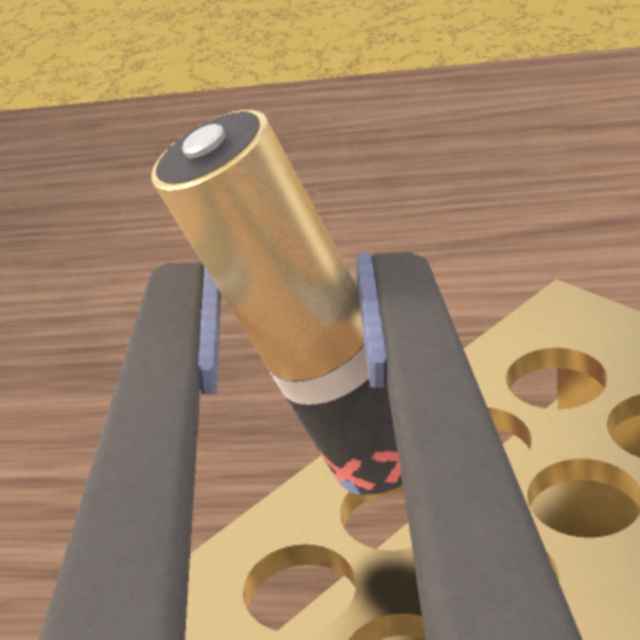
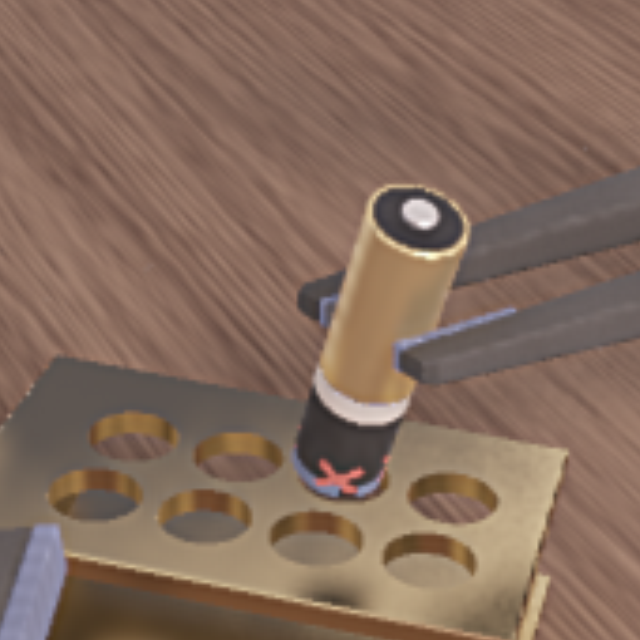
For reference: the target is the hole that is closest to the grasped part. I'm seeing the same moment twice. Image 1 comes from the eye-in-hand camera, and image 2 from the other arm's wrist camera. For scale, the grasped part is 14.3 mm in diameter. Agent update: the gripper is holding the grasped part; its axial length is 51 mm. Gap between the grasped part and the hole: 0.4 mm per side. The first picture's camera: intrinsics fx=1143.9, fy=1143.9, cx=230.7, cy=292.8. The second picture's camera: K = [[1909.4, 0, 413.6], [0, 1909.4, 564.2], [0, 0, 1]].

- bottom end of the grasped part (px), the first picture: (385, 454)
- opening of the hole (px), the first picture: (393, 509)
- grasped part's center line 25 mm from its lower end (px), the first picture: (304, 314)
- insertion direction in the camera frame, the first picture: [0.18, 0.82, 0.55]
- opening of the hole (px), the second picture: (316, 538)
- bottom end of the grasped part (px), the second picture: (337, 463)
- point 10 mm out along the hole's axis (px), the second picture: (319, 485)
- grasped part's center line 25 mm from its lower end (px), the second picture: (375, 349)
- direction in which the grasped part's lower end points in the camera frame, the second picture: [-0.25, 0.62, 0.74]
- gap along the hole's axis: 13 mm
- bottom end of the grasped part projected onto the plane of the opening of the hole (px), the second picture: (332, 533)
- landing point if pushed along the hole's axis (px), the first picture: (395, 525)
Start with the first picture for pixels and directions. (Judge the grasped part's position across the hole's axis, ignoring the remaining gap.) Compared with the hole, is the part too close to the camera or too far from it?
Too close
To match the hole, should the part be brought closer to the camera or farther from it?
Farther
